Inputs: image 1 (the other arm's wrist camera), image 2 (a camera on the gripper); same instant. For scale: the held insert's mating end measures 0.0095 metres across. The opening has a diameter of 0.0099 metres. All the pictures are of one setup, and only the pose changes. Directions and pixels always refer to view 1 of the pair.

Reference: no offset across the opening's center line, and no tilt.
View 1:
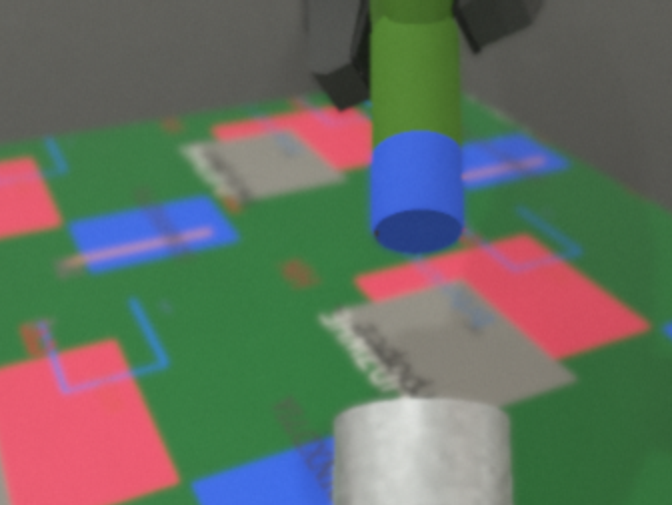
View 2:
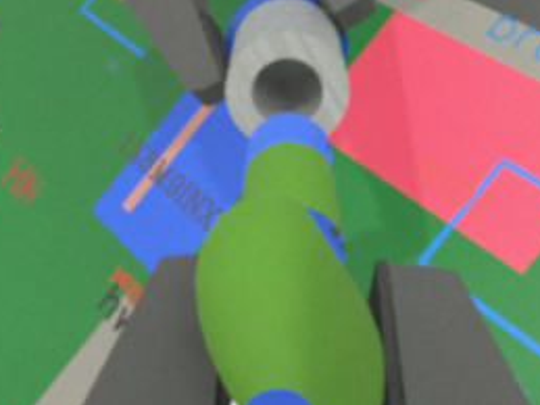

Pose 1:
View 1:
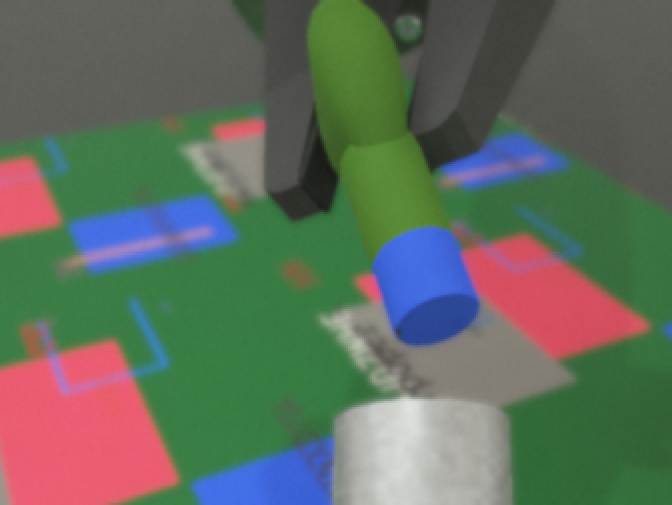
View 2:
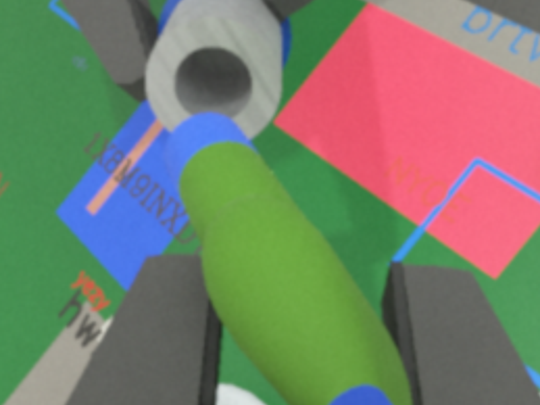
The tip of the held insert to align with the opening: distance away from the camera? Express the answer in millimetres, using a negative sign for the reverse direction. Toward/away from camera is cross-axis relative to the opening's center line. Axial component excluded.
-3.3
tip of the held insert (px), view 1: (437, 321)
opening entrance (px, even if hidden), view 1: (420, 422)
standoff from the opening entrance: 11.7 mm

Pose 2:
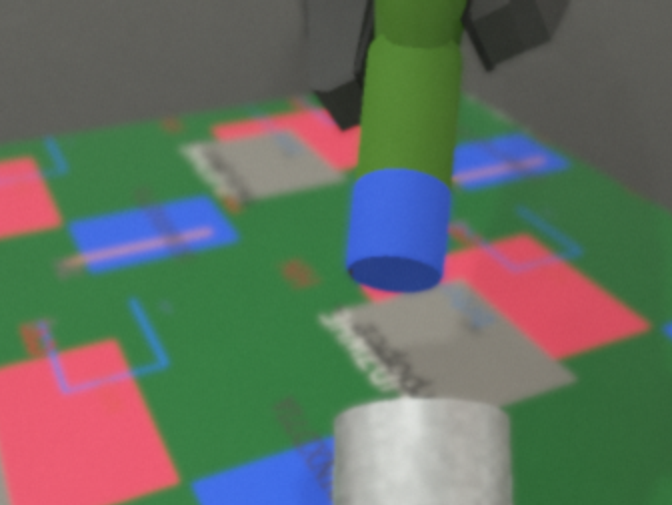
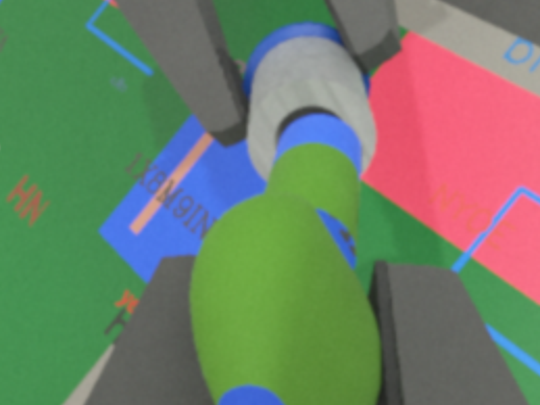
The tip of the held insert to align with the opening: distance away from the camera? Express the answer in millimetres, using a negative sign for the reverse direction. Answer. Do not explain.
3.6
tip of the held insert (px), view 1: (394, 276)
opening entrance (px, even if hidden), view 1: (420, 422)
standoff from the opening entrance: 13.6 mm

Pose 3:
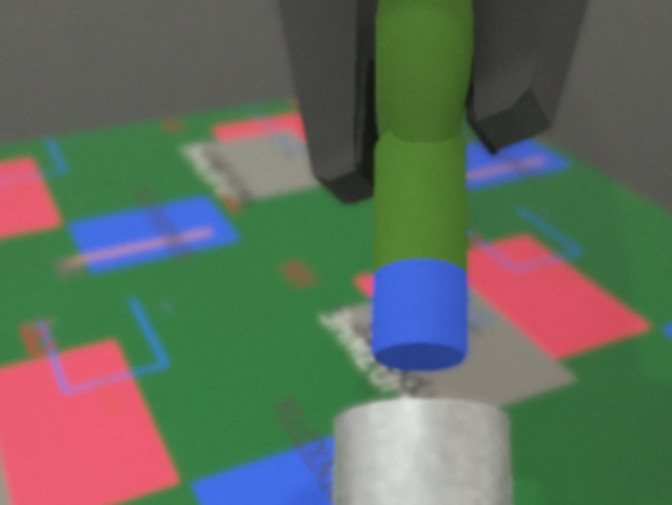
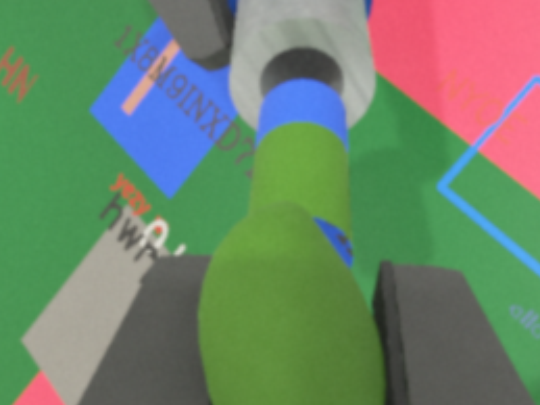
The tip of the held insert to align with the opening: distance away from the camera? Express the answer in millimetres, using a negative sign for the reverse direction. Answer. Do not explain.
0.1
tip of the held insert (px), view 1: (419, 358)
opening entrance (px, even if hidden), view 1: (420, 422)
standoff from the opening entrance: 6.6 mm

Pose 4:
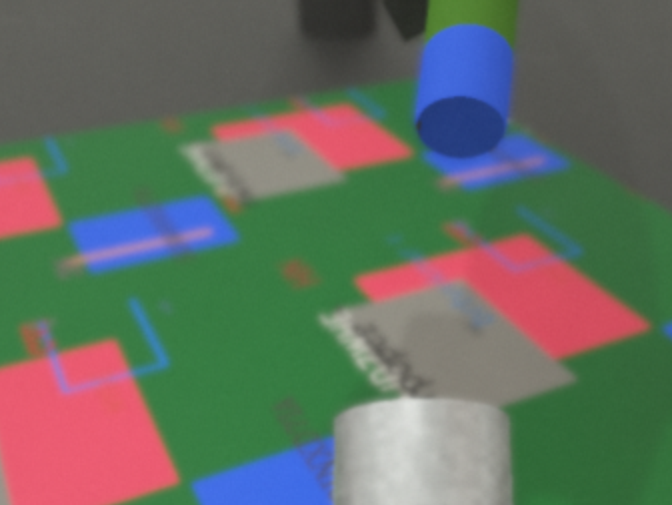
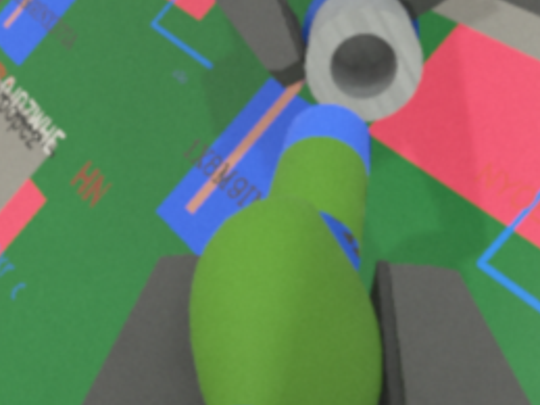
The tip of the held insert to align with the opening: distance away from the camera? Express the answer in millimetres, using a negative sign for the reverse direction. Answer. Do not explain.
1.4
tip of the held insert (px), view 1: (460, 129)
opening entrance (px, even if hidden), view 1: (420, 422)
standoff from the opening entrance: 30.4 mm
